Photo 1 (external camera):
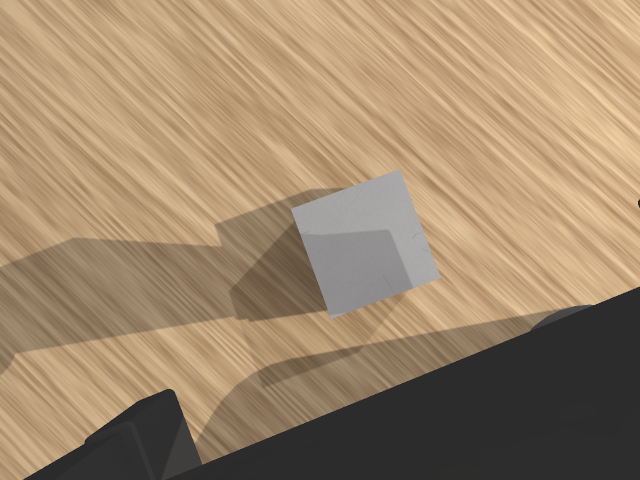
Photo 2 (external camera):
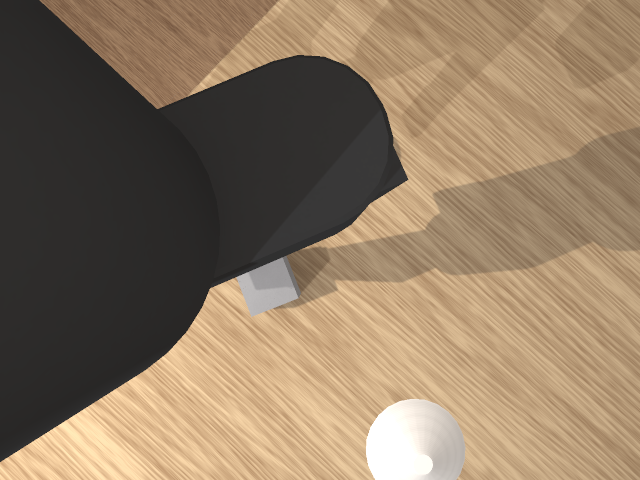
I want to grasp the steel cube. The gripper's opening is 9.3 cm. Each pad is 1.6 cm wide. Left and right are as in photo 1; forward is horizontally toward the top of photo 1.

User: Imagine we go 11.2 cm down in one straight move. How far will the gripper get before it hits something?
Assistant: About 9.3 cm
